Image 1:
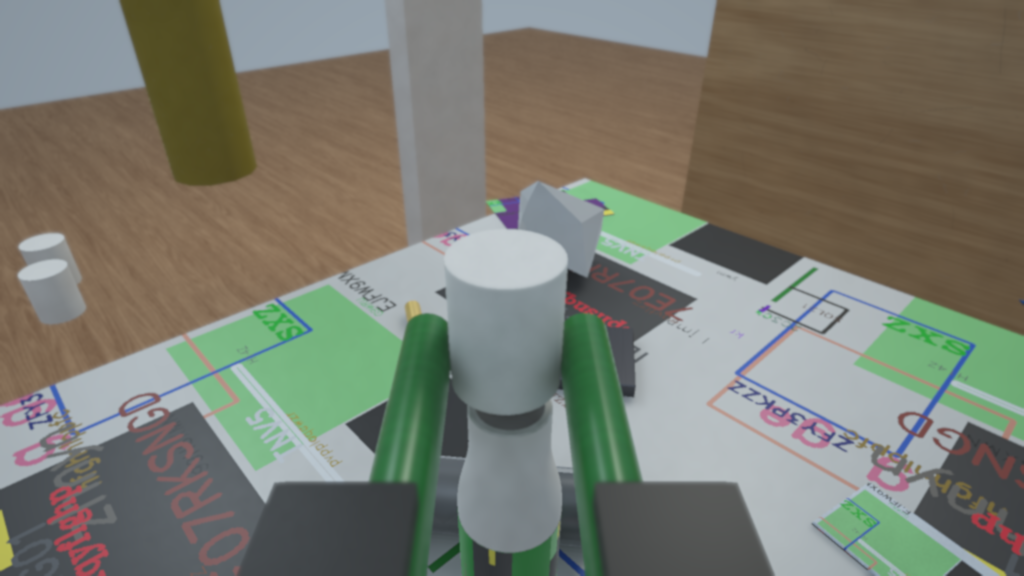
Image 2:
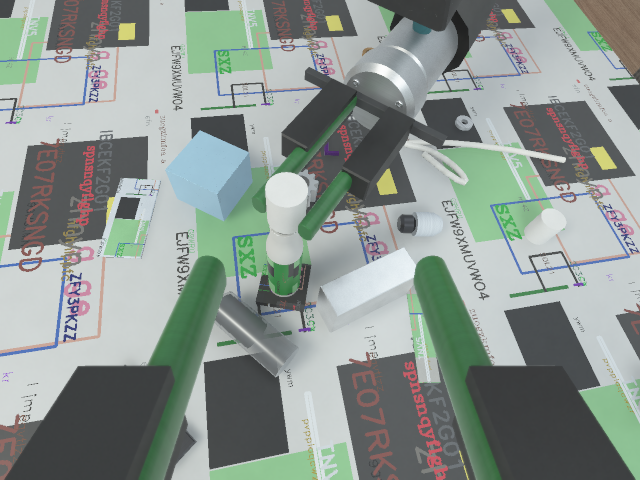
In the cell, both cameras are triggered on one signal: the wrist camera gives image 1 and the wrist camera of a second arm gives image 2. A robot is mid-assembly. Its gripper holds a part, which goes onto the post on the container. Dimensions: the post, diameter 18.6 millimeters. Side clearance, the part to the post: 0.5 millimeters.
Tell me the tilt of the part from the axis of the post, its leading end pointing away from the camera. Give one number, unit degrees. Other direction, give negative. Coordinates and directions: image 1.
0
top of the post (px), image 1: [510, 404]
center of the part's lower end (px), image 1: [505, 377]
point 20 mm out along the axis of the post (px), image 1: [510, 330]
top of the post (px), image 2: [284, 223]
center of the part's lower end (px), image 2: [286, 217]
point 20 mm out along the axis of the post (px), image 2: [284, 205]
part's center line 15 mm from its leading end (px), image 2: [286, 203]
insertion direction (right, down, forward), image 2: [-0.08, 0.47, 0.88]
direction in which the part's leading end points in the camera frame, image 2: [-0.08, 0.47, 0.88]
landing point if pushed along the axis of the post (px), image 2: [286, 224]
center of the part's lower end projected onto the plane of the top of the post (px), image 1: [505, 405]

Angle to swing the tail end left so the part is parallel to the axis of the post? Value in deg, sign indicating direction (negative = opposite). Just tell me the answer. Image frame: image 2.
0

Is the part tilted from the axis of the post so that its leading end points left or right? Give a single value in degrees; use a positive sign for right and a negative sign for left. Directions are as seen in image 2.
0
